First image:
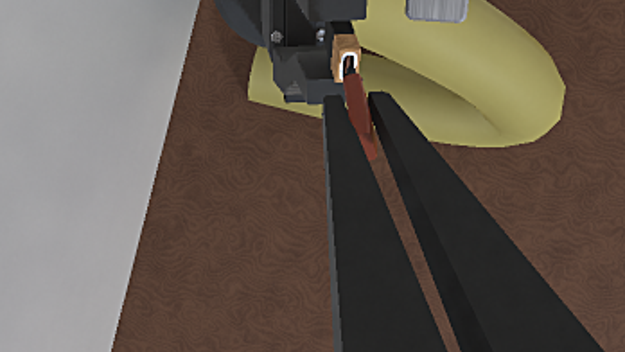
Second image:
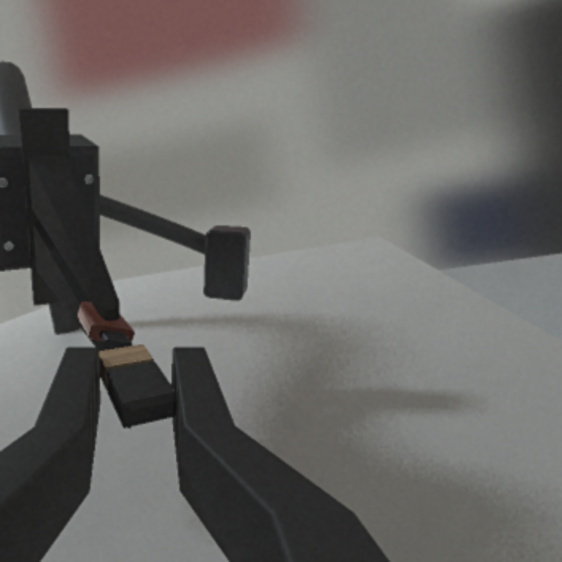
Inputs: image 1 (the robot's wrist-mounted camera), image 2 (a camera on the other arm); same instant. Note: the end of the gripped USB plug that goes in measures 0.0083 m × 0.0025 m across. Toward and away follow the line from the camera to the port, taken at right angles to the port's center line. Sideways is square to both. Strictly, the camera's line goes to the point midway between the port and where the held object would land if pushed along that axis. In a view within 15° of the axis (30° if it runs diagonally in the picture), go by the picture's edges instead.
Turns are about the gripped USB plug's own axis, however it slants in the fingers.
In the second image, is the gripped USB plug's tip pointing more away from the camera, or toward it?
toward
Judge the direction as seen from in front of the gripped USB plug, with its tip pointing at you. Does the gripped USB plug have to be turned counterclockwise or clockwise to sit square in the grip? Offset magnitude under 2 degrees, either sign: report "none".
counterclockwise
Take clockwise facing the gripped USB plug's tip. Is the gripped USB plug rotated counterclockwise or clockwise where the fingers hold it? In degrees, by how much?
clockwise, 19 degrees
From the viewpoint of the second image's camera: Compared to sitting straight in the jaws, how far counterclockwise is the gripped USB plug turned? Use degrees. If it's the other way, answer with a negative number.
-19
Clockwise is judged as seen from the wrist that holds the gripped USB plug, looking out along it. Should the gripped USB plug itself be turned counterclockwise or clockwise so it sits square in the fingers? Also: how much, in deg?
clockwise, 19 degrees
